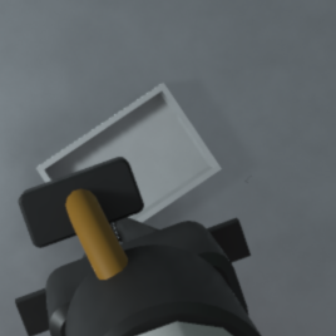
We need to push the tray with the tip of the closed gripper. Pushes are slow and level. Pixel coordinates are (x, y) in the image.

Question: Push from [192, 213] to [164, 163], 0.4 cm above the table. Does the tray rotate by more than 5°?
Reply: Yes.
